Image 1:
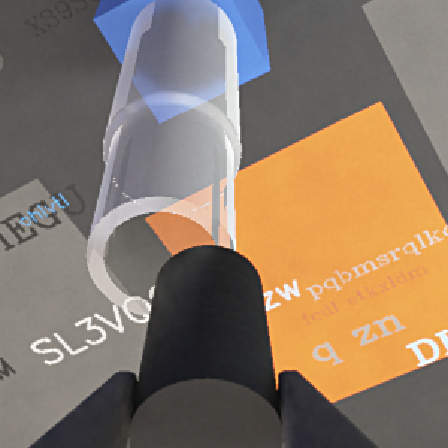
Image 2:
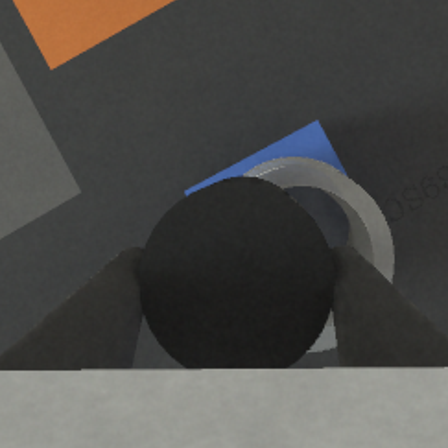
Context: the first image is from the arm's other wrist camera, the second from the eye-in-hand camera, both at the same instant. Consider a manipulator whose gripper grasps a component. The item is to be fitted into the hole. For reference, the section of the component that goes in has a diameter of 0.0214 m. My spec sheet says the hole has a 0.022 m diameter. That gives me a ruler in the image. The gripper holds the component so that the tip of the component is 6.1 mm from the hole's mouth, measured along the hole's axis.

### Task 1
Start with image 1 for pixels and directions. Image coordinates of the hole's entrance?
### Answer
(161, 259)
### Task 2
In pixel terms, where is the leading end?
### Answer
(208, 290)
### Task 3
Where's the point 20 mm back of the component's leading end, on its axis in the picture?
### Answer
(207, 361)
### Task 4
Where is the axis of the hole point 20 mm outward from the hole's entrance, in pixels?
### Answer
(154, 330)
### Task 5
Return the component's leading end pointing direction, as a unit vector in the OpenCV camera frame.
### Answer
[-0.01, -0.47, 0.88]
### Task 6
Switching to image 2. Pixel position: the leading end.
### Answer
(243, 243)
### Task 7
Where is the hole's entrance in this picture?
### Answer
(302, 257)
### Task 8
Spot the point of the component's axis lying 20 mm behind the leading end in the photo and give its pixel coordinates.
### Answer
(240, 261)
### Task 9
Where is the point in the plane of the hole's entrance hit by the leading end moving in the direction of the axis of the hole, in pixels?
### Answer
(244, 240)
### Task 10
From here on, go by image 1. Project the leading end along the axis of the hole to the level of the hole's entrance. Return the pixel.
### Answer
(209, 270)
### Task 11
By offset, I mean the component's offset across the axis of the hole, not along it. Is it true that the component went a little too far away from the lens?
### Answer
Yes
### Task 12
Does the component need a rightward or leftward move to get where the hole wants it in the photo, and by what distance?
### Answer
Leftward, 9 mm
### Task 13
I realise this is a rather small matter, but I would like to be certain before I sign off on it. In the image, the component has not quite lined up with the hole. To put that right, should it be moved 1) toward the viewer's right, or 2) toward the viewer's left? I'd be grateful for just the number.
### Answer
2
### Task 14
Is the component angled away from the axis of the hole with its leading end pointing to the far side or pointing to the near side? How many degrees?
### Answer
far side, 3°
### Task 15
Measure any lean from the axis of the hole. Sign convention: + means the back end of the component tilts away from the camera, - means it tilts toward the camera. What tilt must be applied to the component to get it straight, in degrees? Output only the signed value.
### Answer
+3
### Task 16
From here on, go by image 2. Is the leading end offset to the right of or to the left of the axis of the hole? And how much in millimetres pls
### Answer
left, 9 mm
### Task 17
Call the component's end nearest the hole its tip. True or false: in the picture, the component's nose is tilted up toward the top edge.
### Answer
True
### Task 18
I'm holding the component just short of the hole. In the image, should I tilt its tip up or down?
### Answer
Down
